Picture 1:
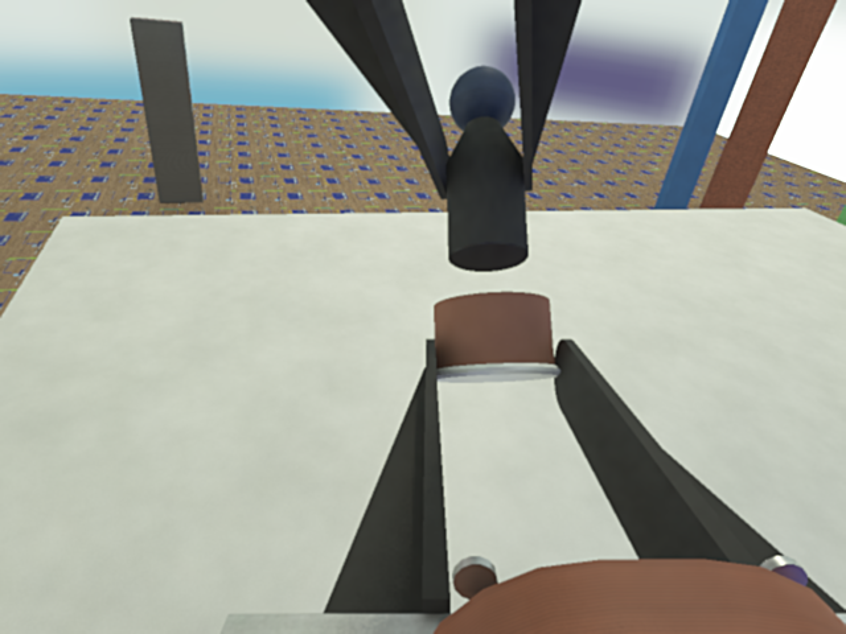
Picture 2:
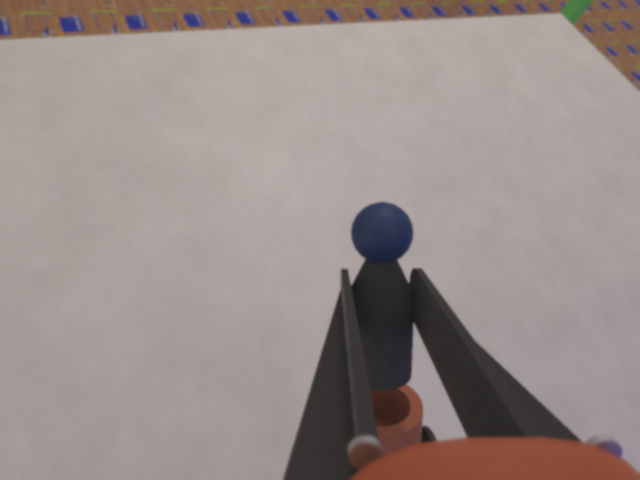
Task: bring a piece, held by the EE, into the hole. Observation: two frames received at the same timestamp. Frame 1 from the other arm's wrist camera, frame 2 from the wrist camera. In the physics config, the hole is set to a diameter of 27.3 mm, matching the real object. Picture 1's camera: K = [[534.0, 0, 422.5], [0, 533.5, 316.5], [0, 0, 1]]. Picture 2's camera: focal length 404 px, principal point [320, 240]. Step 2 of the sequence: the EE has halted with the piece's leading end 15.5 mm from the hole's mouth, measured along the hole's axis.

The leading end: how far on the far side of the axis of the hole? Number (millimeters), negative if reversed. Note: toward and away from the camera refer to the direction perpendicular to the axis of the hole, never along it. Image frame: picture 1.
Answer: 0.0
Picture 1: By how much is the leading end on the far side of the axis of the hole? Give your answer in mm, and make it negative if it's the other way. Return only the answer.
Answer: 0.0
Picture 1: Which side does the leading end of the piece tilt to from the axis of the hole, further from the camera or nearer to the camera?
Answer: nearer
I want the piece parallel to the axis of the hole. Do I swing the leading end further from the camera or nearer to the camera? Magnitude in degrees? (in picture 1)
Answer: 4.7° further
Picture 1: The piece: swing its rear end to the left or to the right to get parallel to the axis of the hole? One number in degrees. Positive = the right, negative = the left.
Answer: -0.7
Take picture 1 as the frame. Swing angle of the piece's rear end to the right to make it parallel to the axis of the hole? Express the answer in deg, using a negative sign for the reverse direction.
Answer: -0.7
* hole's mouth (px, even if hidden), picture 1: [490, 304]
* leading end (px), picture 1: [488, 258]
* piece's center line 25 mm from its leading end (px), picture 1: [485, 190]
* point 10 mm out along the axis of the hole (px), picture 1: [489, 275]
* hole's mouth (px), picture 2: [378, 402]
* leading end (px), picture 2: [379, 372]
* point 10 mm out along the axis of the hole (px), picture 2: [379, 383]
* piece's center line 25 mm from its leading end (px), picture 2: [380, 317]
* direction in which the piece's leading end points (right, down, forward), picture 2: [0.02, 0.97, 0.23]
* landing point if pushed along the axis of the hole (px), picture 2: [378, 402]
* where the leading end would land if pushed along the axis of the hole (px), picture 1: [490, 304]
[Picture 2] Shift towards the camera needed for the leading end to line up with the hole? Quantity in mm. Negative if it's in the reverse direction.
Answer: 0.0
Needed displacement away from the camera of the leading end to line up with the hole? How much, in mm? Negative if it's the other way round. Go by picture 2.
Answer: 0.0
